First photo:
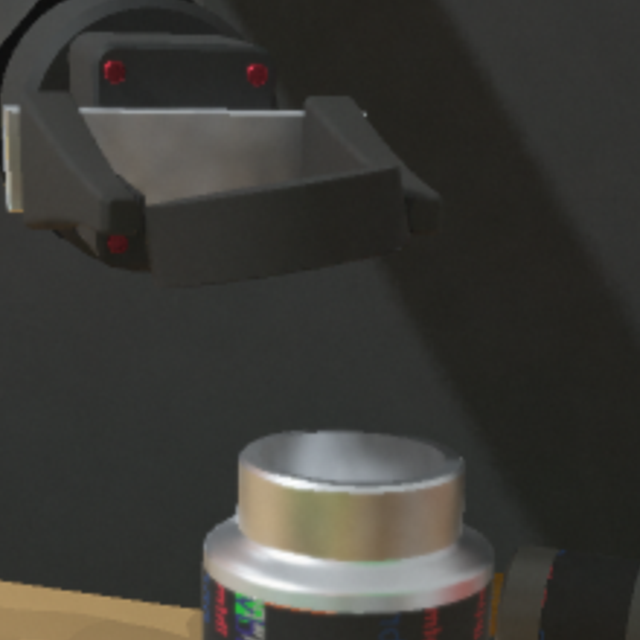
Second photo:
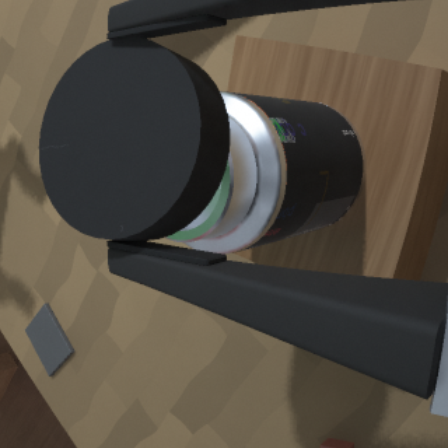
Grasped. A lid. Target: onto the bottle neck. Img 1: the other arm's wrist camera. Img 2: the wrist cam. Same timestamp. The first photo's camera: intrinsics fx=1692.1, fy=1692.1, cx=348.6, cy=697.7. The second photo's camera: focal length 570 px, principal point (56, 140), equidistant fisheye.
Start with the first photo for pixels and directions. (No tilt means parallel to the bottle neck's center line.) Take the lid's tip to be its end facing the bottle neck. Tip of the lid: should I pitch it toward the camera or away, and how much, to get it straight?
Away, 5°
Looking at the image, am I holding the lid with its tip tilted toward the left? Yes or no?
No
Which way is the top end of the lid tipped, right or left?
It's tipped left.
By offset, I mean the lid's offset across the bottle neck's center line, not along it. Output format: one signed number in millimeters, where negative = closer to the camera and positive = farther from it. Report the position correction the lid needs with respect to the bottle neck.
-14.2
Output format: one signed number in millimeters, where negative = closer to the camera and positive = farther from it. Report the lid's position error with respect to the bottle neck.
14.2
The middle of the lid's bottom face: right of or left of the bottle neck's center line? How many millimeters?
left, 14.7 mm
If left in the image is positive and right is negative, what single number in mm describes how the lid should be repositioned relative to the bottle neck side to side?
-14.7 mm
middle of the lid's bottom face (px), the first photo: (282, 265)
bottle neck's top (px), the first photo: (352, 455)
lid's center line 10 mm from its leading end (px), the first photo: (273, 212)
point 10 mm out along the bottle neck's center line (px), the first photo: (354, 405)
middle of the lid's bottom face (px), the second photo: (145, 144)
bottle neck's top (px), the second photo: (177, 175)
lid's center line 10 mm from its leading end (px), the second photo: (122, 138)
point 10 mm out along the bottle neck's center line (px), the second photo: (156, 177)
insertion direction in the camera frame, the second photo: [0.79, 0.00, 0.61]
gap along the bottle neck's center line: 33.9 mm
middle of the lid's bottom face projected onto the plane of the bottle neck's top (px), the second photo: (220, 144)
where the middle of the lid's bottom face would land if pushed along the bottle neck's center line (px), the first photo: (279, 434)
